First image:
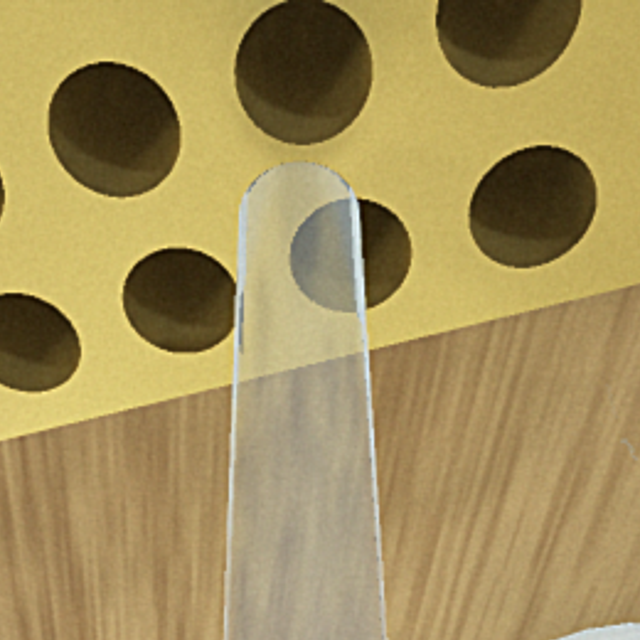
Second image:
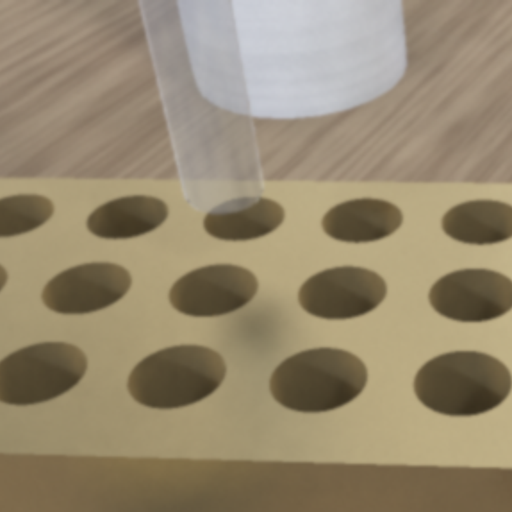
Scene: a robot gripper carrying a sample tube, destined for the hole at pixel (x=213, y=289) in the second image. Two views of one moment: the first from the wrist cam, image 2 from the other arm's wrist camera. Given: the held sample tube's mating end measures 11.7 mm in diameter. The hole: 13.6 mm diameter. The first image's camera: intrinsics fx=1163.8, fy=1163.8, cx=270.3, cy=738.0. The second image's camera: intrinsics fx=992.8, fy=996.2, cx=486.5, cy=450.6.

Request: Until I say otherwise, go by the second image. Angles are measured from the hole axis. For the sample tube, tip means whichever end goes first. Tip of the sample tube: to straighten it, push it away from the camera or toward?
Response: Away

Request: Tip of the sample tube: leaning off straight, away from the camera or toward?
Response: Toward

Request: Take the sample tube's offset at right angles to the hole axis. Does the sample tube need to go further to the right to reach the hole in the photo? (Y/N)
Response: N

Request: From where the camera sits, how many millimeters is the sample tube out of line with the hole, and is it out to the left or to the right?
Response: 5.1 mm, to the right

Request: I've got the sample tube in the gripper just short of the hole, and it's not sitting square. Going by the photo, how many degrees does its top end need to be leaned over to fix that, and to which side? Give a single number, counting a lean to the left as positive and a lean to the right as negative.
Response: 2°

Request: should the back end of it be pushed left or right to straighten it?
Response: left

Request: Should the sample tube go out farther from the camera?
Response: No

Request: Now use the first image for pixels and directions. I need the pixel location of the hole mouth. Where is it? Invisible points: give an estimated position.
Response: [303, 74]

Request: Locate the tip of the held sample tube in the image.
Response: [298, 214]

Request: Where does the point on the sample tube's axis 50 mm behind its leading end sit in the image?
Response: [304, 610]

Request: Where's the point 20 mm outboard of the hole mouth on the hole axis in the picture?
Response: [305, 178]

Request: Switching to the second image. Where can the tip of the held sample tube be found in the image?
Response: [225, 196]

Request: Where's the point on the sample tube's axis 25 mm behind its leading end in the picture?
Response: [190, 23]

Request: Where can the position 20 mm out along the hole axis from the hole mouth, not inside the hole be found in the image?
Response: [182, 171]

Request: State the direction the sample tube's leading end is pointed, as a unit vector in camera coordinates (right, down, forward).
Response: [0.01, 0.74, 0.67]

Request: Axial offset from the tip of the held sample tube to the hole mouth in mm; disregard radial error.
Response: 11.7 mm

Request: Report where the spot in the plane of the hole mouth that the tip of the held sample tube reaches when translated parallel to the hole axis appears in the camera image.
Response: [241, 262]

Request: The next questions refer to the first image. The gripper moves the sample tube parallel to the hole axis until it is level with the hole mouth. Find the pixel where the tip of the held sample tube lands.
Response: [298, 154]

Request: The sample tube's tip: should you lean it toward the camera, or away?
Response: away

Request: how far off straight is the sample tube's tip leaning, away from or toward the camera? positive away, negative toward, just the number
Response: -3°
